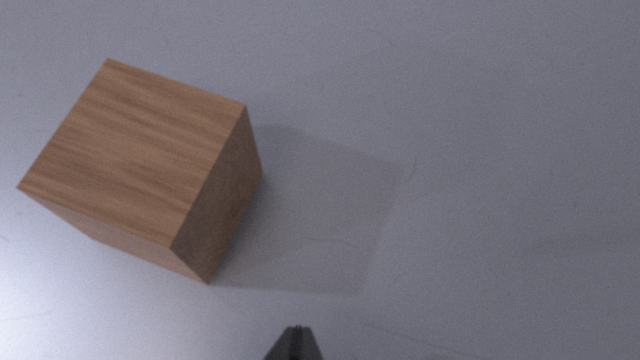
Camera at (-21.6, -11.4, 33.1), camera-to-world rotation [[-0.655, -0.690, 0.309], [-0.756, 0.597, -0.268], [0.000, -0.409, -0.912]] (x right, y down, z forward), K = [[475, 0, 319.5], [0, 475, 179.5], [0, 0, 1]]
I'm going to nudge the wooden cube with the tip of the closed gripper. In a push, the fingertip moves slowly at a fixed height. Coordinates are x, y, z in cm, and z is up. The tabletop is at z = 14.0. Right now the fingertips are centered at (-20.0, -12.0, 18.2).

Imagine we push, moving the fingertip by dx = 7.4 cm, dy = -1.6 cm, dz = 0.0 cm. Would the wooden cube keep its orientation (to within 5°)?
No
